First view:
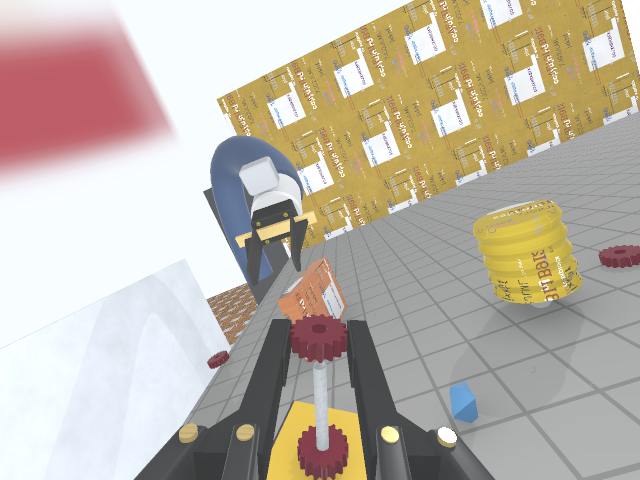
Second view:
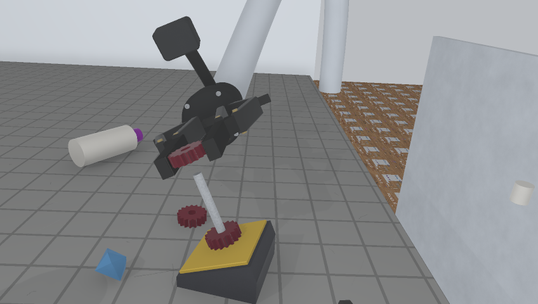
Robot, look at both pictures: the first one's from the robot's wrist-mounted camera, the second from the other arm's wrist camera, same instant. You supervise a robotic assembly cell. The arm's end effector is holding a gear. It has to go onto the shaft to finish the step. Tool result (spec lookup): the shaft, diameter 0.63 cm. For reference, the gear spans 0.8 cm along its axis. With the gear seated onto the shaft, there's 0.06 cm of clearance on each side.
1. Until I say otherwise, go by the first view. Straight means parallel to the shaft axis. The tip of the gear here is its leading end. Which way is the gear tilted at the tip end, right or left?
Left
